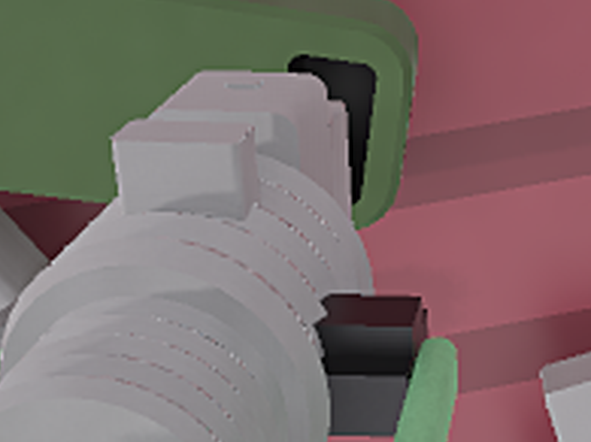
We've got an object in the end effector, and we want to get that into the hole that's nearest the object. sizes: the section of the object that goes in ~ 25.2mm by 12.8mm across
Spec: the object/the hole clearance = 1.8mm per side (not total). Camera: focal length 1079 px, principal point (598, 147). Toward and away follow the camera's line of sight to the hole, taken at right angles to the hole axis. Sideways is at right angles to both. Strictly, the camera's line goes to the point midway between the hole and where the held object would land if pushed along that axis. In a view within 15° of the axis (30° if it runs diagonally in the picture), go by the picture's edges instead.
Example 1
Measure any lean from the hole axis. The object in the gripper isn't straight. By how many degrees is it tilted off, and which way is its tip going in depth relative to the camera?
7°, tip toward the camera

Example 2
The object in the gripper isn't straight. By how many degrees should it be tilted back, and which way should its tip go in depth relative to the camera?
7°, tip away from the camera

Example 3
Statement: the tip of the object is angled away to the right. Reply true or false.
true

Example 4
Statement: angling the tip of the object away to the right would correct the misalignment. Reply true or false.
false

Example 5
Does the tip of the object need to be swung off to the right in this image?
No.

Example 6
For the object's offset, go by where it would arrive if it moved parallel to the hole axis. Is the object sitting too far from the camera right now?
Yes

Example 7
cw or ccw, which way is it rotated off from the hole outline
ccw
